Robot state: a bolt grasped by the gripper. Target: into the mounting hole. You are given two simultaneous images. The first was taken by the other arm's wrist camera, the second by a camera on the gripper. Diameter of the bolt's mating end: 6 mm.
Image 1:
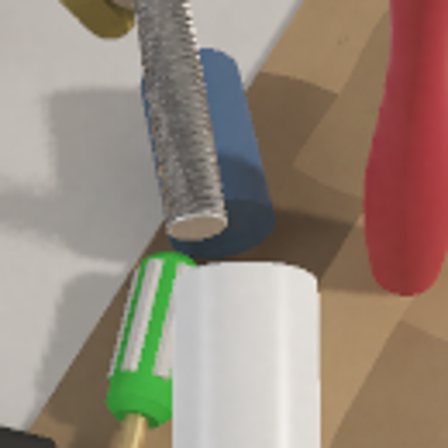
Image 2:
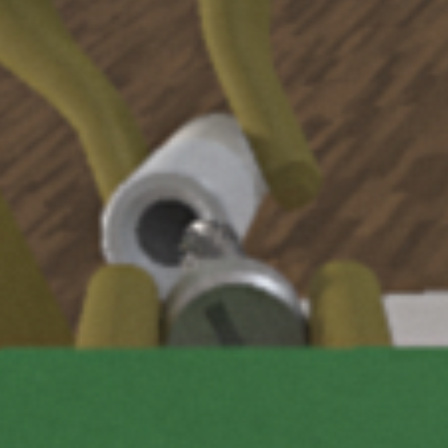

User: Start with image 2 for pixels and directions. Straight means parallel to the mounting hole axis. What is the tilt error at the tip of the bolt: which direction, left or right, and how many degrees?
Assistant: Left, 10°
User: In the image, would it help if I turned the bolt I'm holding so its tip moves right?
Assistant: Yes
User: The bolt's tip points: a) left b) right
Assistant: a
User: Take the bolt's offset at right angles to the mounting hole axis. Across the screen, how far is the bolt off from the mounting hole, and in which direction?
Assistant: 5.1 mm to the right
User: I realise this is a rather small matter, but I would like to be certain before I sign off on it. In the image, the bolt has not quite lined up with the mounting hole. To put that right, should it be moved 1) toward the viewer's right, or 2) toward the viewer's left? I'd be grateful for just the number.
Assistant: 2
